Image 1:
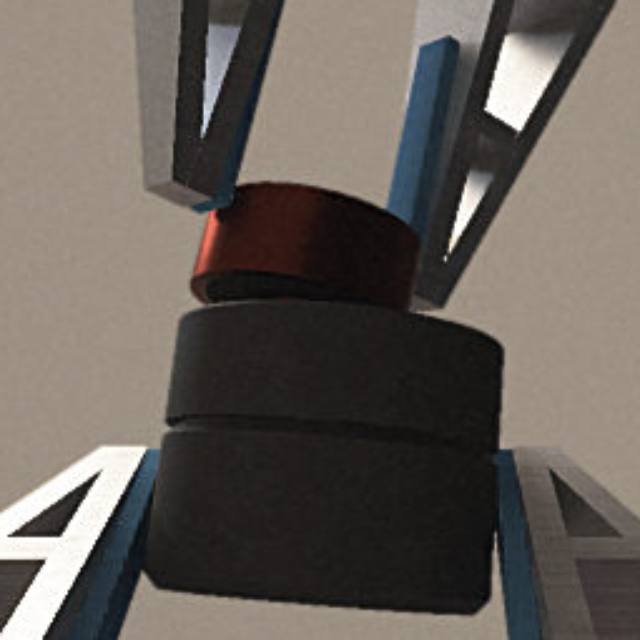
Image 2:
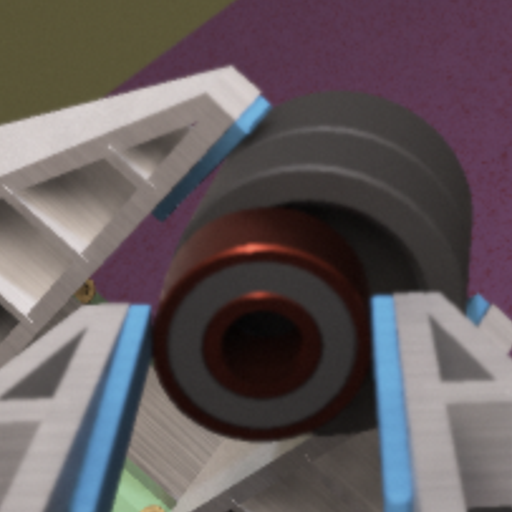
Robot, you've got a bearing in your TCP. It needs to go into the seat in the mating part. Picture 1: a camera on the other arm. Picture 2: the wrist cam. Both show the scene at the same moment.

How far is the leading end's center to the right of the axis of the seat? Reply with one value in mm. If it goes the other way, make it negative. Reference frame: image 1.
-4
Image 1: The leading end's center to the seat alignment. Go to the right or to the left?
right
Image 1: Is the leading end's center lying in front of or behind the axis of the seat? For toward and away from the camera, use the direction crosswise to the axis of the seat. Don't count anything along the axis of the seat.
in front
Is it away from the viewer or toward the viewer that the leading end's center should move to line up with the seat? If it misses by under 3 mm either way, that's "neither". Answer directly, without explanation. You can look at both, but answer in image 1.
neither
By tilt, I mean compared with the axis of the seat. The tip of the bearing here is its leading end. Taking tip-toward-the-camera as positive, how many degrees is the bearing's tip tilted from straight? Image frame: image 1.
5 degrees
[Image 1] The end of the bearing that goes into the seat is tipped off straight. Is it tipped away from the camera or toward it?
toward
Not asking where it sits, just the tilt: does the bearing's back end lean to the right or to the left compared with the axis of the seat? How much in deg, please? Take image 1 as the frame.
6° right
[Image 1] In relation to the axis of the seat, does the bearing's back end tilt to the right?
yes
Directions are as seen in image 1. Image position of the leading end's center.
[297, 310]
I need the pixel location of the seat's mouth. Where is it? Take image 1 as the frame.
[342, 335]
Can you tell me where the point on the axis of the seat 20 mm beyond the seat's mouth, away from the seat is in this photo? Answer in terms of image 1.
[361, 139]
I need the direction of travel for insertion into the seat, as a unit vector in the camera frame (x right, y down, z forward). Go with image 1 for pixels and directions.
[-0.08, 0.94, -0.32]
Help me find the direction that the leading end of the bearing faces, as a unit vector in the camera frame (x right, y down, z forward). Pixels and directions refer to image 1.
[-0.18, 0.89, -0.41]
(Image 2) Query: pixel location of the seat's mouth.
[315, 306]
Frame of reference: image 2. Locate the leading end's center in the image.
[266, 302]
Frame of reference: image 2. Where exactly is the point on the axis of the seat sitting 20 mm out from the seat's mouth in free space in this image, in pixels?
[280, 421]
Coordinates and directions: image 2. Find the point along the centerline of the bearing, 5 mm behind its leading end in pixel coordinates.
[264, 327]
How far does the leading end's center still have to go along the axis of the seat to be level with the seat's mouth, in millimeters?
2 mm
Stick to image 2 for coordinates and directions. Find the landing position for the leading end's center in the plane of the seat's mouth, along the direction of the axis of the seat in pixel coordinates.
[270, 294]
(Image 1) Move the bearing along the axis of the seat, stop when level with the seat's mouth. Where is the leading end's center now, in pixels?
[296, 327]
